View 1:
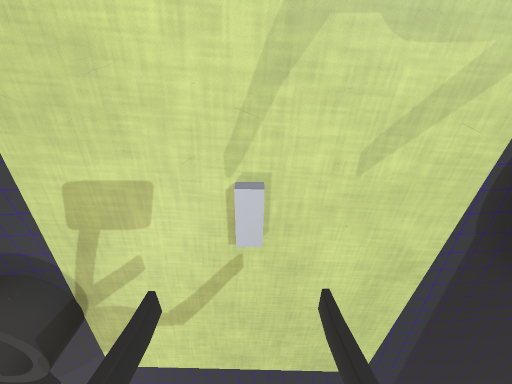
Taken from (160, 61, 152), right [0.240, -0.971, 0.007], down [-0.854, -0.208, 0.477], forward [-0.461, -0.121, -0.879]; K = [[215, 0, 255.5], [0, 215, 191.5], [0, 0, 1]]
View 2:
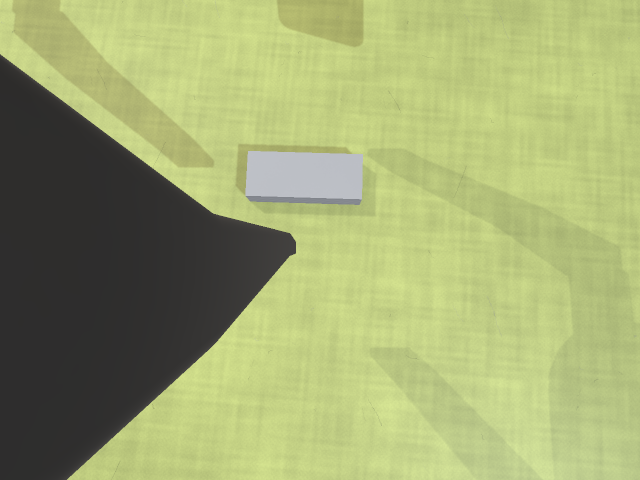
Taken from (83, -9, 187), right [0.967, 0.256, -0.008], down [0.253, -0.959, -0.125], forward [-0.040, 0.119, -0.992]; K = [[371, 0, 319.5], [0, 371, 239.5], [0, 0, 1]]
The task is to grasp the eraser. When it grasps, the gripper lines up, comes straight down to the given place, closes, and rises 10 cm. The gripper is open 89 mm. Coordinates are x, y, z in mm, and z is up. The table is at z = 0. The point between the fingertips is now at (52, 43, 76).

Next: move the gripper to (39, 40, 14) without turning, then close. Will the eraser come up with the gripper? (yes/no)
no

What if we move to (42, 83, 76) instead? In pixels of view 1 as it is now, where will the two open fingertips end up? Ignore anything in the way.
(84, 302) and (245, 299)

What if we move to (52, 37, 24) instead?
(193, 240) and (309, 238)

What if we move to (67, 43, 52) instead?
(175, 250) and (318, 248)

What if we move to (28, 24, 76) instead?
(189, 329) and (334, 327)
